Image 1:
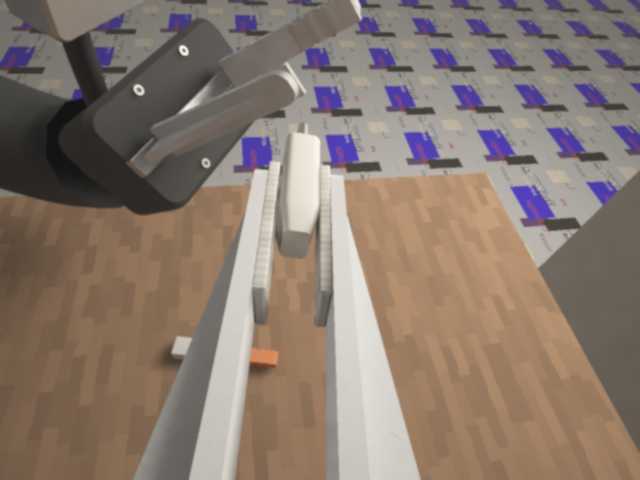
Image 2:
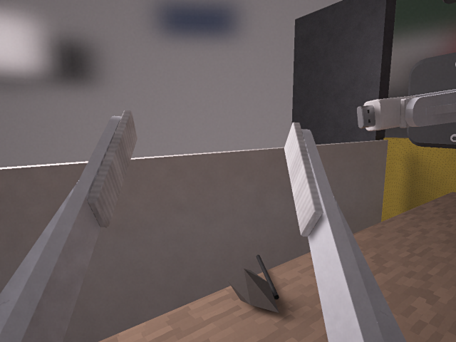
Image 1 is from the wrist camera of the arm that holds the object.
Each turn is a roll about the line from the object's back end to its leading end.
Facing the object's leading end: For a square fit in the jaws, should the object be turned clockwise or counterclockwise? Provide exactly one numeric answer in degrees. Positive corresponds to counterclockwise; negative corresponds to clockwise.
-6
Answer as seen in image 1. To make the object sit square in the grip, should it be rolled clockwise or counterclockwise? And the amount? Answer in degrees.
6° counterclockwise
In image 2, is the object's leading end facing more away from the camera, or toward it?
Toward
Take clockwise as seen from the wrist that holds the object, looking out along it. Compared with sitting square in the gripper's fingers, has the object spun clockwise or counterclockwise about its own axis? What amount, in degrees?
6° clockwise
